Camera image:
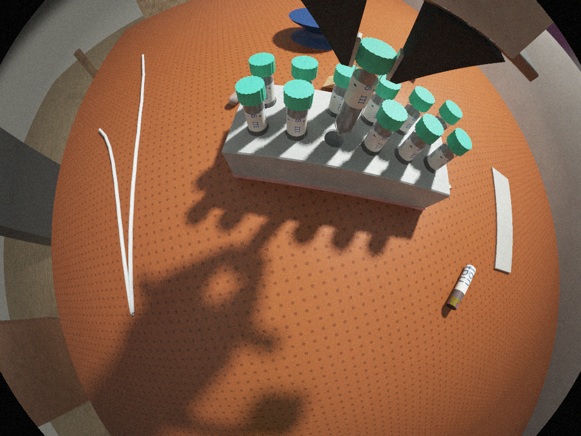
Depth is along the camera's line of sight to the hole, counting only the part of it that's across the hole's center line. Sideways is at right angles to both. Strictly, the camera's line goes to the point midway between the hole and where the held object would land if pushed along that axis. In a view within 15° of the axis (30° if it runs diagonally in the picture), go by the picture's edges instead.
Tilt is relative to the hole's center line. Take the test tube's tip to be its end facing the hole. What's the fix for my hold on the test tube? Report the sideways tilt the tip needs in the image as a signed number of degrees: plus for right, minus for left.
2°
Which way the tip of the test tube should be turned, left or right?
It should be turned to the right.
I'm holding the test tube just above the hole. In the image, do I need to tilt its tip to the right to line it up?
Yes
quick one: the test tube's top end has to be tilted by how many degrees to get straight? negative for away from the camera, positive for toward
-2°
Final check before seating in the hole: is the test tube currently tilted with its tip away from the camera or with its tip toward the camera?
It is tilted with its tip 2° away from the camera.
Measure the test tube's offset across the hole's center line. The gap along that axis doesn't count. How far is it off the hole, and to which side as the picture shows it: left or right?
2.6 mm to the right
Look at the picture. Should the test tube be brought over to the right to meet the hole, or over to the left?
left
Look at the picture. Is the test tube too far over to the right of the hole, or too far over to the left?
right
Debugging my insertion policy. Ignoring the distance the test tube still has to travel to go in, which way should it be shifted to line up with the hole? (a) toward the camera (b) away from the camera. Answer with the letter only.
a
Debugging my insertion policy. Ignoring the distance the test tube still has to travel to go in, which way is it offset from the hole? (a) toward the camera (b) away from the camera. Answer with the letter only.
b
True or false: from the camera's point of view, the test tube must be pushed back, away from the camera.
False
